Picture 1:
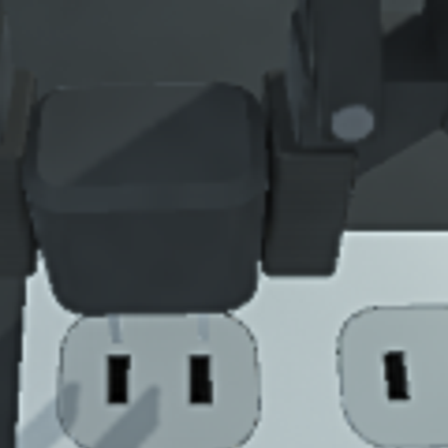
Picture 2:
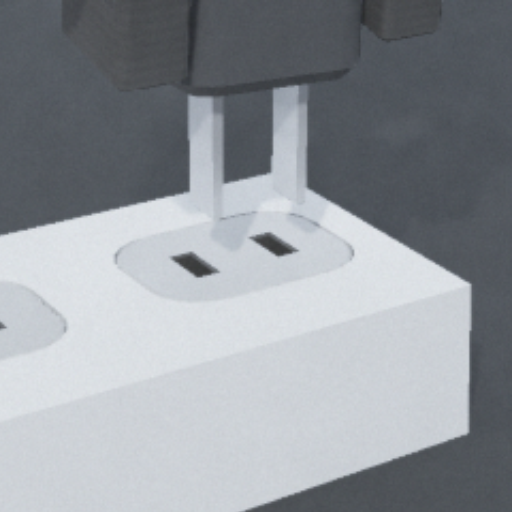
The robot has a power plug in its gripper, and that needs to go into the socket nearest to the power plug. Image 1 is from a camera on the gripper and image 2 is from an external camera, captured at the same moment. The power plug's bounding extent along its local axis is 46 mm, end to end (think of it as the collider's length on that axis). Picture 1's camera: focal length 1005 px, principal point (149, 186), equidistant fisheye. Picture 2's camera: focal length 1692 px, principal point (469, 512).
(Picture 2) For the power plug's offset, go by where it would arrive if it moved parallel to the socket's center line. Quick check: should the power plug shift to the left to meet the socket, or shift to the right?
It should shift to the left.
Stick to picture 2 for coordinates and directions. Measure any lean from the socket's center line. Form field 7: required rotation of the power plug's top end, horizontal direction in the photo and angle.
Left, 3°
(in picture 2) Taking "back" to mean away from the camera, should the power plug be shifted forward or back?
back
